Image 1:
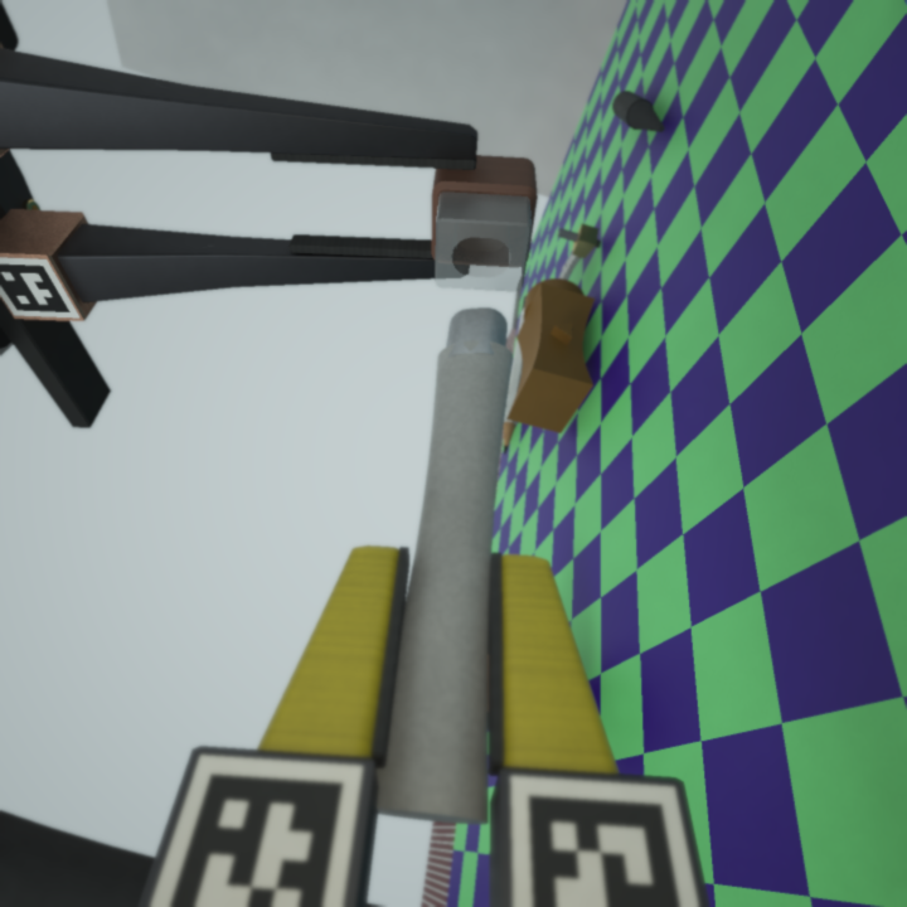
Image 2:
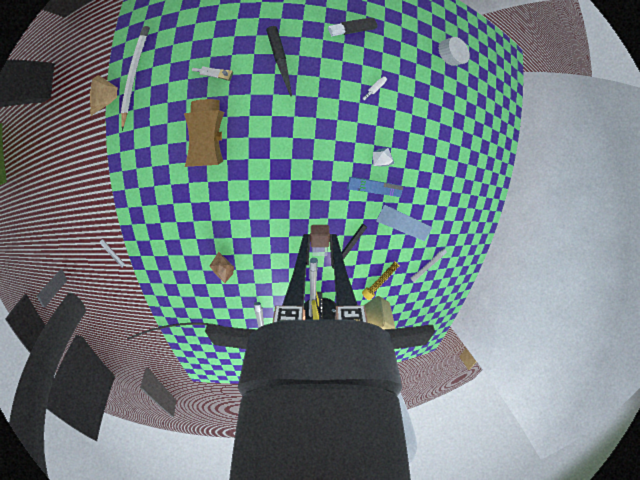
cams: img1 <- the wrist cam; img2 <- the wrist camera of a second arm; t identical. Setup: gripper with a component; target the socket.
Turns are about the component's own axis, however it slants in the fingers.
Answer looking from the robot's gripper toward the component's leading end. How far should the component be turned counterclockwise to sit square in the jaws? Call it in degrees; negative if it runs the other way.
-12
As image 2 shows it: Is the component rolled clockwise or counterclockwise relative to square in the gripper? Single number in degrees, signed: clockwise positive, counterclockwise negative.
12
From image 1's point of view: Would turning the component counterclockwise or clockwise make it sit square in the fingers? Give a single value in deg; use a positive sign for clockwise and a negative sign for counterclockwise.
12
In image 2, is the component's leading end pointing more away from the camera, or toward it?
Toward
